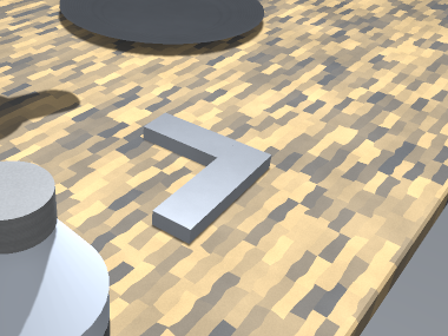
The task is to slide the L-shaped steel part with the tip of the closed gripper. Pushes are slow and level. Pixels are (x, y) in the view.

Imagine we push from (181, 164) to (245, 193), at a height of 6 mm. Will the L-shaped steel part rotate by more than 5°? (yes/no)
yes
